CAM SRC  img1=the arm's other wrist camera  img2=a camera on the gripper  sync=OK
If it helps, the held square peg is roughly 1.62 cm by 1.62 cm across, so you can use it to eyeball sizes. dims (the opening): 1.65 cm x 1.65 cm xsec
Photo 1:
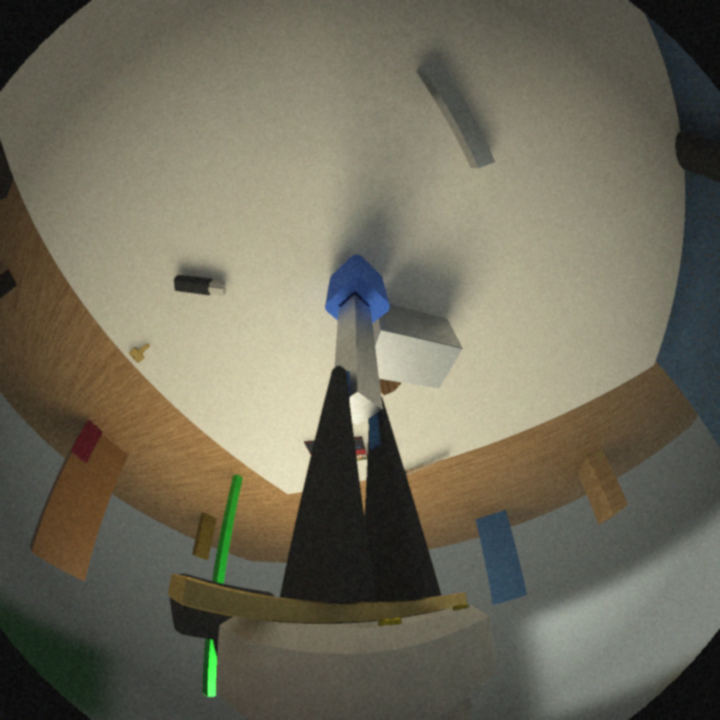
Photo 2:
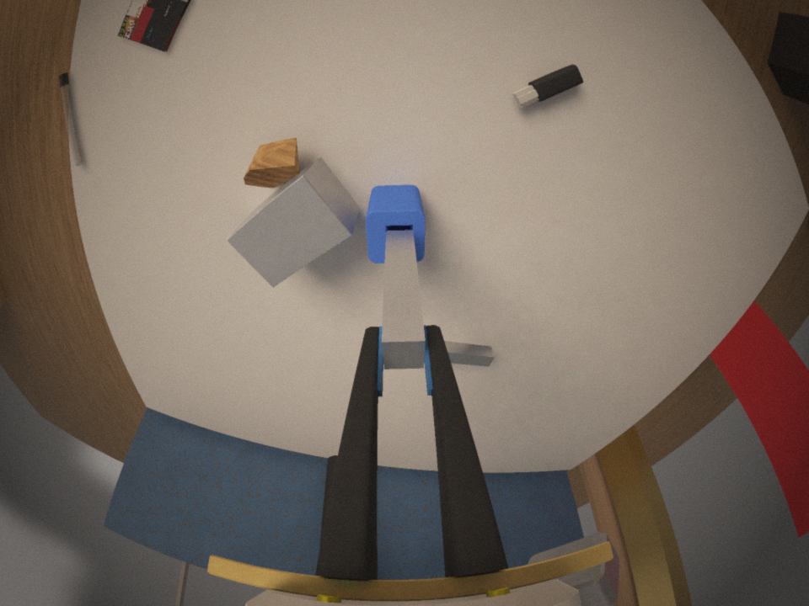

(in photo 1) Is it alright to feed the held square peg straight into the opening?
Yes. It's lined up and straight, so guide it straight in.
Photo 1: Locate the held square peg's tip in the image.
(354, 309)
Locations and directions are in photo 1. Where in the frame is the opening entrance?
(354, 305)
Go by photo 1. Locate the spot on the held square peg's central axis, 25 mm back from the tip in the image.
(355, 328)
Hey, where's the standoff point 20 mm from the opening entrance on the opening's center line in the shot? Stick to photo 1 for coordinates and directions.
(354, 319)
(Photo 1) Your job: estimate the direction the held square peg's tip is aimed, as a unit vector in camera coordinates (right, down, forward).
[-0.03, -0.63, 0.77]
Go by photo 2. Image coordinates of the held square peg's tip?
(399, 242)
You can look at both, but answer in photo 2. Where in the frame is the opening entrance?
(399, 237)
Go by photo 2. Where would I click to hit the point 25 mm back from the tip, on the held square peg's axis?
(400, 263)
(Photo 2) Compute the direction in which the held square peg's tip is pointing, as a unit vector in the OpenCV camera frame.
[-0.03, -0.63, 0.77]
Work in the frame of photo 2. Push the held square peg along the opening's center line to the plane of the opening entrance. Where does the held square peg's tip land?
(399, 237)
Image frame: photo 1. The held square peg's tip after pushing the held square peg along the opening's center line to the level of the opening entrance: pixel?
(354, 305)
